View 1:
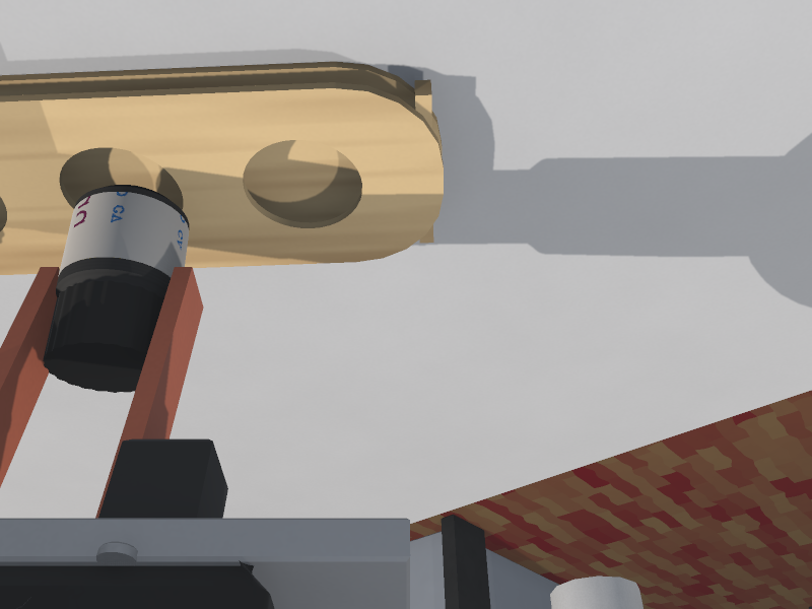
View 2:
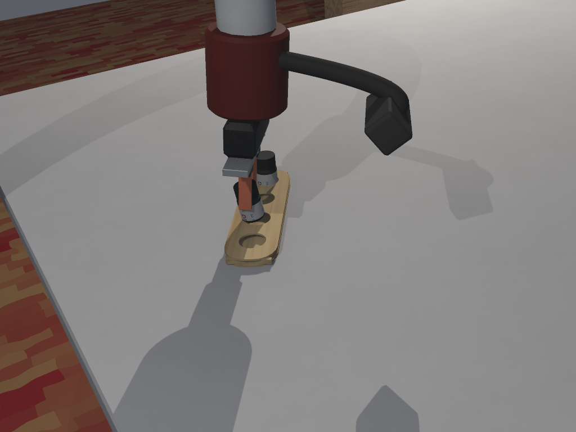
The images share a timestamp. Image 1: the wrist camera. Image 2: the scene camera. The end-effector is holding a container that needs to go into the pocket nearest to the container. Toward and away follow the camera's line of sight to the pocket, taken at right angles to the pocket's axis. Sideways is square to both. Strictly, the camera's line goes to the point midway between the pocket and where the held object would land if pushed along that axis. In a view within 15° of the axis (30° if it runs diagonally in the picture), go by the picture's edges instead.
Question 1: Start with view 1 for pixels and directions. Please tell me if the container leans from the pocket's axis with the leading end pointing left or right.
left
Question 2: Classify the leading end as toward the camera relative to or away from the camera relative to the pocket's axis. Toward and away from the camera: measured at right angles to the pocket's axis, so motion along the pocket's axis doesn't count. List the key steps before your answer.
View 1: leading end at (134, 212), pocket at (122, 193)
View 2: leading end at (253, 217), pocket at (257, 218)
Let g be the gap along the axis, d the offset away from view 1's camera, and s the offset to the right in view 1
s ≈ 3.1 mm
In view 1 it looks 2.8 mm out along the axis: 0.73 g + 0.69 d - 0.01 s = 2.8
In view 2 it looks -3.3 mm across the axis (right is positive): -0.77 d - 0.64 s = -3.3
Solving: g = 2.3 mm, d = 1.7 mm
Answer: away
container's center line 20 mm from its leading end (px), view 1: (118, 299)
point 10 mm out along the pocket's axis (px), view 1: (110, 230)
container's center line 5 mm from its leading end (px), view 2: (252, 212)
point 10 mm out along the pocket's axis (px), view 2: (256, 208)
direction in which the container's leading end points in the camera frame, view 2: [0.21, 0.83, 0.51]
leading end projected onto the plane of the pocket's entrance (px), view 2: (254, 219)
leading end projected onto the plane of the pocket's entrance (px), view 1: (136, 204)
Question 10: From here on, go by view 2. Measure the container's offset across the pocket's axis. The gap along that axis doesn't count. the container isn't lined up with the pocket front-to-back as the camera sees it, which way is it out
forward, toward the camera
